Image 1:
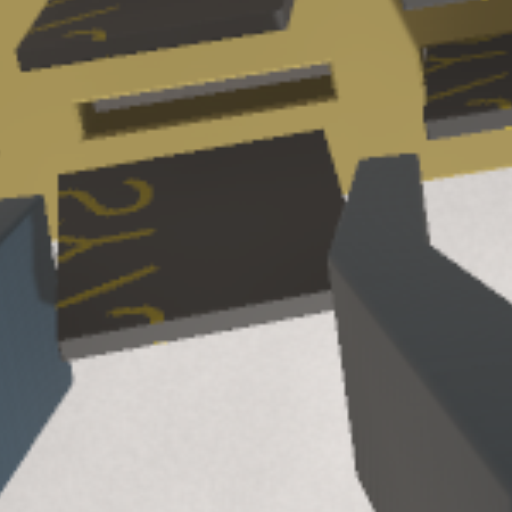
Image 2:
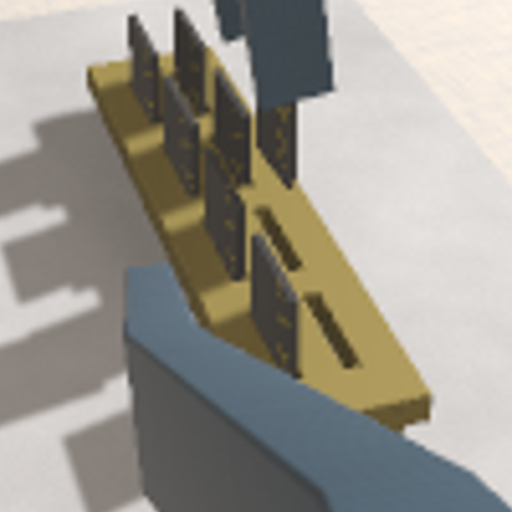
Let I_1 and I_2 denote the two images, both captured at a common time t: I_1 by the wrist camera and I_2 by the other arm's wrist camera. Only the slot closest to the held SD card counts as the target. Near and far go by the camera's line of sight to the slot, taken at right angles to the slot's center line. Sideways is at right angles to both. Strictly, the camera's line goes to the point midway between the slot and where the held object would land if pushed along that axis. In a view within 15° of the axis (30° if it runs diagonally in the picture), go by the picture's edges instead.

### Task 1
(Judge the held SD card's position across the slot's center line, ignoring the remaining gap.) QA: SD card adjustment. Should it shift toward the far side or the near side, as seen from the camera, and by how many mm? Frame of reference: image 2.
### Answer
Near side, 1 mm

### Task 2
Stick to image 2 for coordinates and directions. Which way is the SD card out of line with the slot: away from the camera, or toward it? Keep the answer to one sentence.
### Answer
It is out of line away from the camera.

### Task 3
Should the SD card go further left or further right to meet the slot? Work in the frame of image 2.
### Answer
right

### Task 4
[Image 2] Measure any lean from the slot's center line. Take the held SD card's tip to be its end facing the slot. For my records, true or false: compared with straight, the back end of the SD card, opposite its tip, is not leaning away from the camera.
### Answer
False

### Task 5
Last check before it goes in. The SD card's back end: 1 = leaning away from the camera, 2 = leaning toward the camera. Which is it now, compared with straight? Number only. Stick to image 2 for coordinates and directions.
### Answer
1

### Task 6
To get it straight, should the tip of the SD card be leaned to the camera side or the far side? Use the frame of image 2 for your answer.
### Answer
Lean it 10° to the far side.

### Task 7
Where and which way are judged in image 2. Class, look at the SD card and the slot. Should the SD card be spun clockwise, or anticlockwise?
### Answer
anticlockwise

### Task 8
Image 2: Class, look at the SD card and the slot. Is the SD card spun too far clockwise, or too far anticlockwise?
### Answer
clockwise
